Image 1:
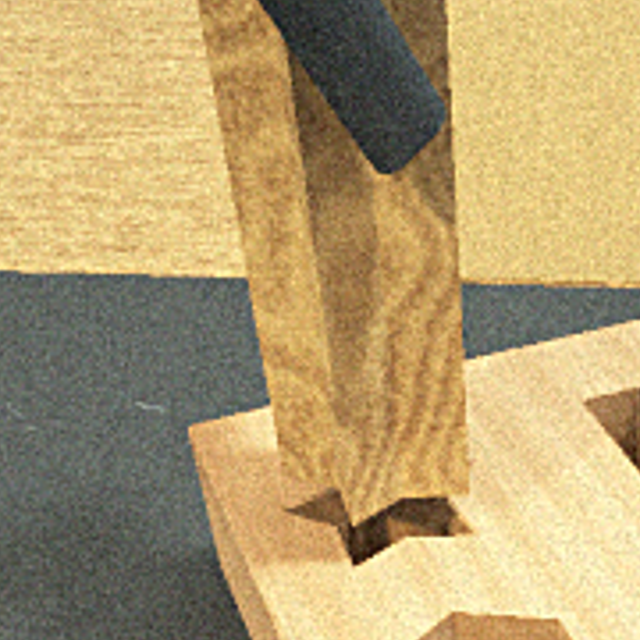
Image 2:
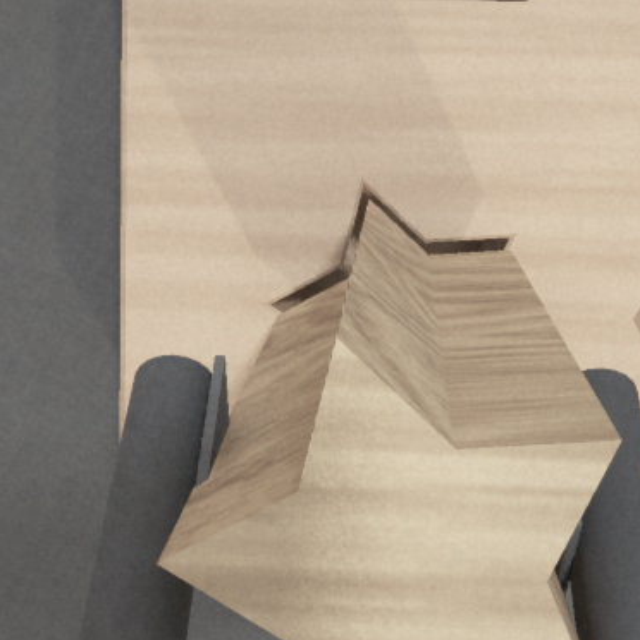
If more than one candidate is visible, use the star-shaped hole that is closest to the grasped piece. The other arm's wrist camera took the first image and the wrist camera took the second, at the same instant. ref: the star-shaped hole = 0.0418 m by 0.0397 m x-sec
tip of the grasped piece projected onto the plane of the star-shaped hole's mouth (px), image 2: [404, 310]
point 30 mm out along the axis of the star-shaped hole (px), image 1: [371, 356]
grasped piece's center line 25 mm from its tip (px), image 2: [405, 356]
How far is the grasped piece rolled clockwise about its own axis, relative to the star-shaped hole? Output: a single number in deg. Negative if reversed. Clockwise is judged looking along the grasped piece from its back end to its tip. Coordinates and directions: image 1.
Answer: 0.0
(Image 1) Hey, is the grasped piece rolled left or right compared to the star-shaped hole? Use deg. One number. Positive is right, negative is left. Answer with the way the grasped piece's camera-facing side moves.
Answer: 0.0
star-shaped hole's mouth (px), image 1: [387, 502]
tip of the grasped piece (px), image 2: [404, 320]
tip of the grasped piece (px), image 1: [385, 467]
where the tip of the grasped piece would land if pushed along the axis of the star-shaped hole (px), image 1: [389, 503]
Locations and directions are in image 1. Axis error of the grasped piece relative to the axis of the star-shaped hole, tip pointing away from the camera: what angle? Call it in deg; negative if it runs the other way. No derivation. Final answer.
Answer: -0.1
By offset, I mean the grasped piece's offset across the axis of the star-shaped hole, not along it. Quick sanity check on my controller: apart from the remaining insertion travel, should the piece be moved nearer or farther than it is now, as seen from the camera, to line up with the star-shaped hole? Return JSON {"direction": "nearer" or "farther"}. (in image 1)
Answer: {"direction": "farther"}
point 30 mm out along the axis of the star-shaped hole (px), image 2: [400, 351]
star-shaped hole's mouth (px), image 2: [400, 310]
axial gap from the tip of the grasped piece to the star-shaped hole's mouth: 8.1 mm
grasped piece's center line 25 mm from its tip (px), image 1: [371, 341]
